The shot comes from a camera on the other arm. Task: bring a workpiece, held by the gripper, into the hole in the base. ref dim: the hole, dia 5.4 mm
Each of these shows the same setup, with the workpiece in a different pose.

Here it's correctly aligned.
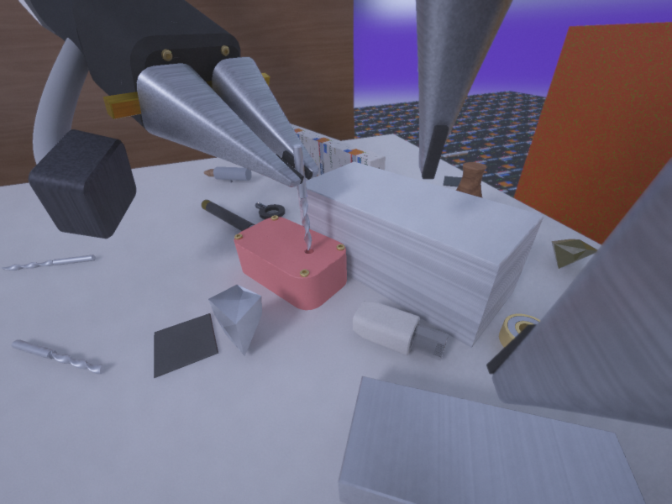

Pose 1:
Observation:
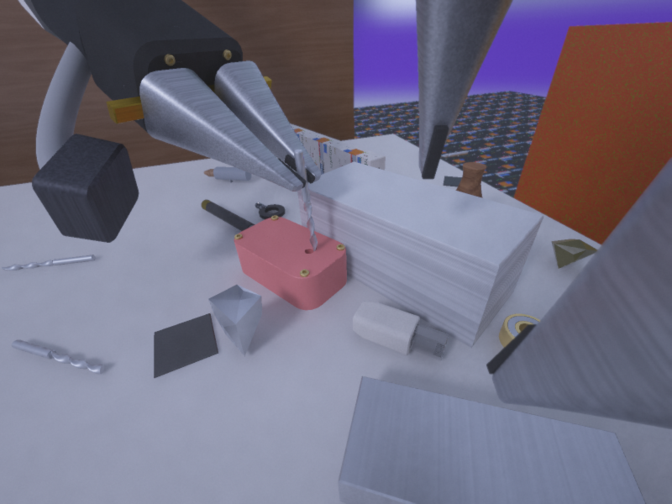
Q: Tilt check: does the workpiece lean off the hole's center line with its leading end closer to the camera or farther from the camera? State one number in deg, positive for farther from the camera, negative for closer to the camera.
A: 2

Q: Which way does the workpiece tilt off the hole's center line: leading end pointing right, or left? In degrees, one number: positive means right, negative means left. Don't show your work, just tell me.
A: 3

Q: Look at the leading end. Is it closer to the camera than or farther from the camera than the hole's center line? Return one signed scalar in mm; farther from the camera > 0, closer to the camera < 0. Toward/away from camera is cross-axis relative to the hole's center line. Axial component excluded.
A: 0.9

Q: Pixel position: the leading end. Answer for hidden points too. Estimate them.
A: [314, 249]

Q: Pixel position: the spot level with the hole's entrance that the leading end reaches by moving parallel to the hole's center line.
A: [314, 249]

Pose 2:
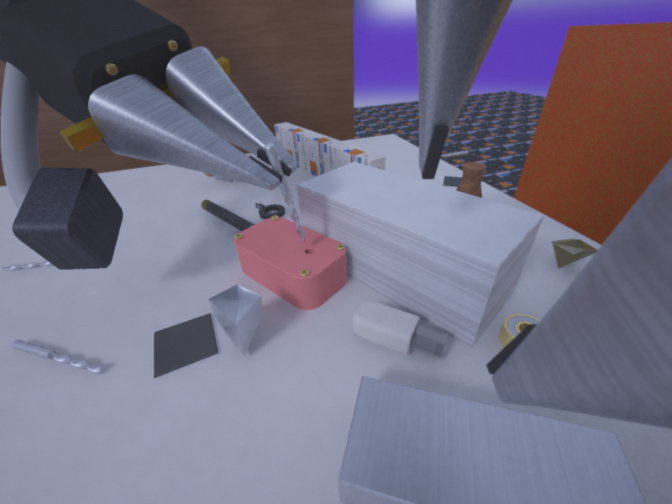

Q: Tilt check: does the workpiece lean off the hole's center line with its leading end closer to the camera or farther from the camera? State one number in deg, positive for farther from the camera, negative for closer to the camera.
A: 8

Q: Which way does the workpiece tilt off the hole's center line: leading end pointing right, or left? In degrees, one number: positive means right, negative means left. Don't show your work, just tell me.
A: 10

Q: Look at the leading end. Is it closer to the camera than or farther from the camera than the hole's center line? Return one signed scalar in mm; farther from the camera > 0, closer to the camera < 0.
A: 2.5

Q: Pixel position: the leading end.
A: [303, 240]

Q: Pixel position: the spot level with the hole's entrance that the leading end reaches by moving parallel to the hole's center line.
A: [304, 249]

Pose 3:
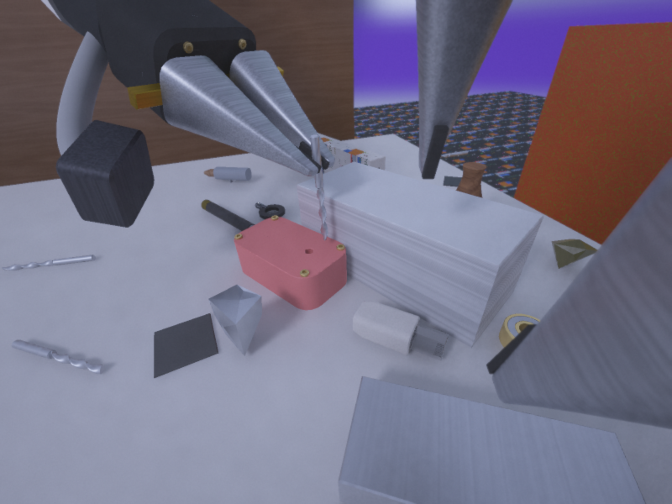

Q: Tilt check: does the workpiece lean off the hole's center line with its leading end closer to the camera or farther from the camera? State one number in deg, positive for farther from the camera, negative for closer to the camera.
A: -1

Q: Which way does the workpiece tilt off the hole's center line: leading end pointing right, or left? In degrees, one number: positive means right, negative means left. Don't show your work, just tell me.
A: 1

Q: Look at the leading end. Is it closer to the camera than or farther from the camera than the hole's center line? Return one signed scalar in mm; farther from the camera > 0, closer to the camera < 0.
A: 4.9

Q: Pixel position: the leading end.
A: [325, 238]

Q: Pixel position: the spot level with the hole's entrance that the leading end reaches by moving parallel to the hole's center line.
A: [325, 244]

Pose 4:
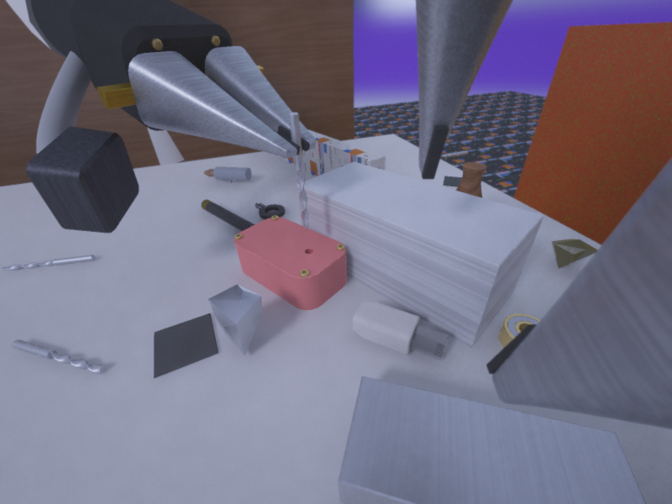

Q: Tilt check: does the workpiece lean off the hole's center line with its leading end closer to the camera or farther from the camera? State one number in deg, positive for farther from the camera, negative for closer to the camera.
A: 0

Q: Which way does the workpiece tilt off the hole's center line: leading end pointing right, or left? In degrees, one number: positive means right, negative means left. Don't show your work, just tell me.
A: 0

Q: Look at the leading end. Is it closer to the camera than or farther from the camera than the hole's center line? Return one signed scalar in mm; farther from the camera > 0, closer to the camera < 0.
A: 2.0

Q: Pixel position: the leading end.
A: [306, 226]

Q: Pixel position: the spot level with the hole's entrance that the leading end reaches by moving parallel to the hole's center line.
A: [308, 249]

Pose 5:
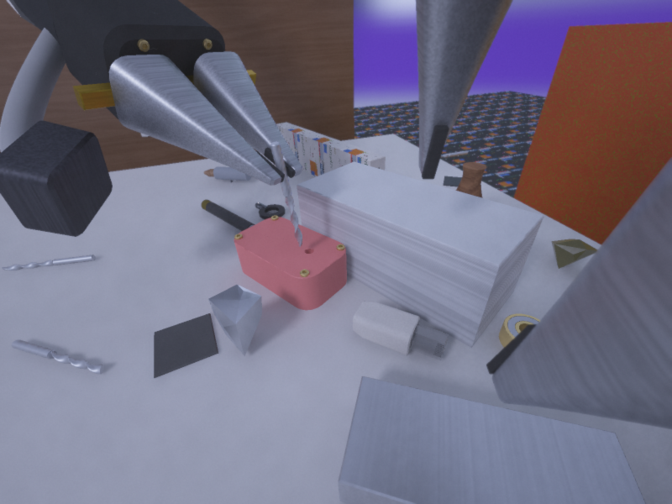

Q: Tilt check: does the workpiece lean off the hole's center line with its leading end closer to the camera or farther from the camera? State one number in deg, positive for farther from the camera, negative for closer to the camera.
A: 5

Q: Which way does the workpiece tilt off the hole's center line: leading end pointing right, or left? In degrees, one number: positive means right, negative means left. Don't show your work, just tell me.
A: 5

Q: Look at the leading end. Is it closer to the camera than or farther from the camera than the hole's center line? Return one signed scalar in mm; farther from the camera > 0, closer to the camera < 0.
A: -1.2

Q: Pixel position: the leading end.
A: [300, 244]

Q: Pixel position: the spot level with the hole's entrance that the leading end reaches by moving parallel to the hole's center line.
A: [301, 252]
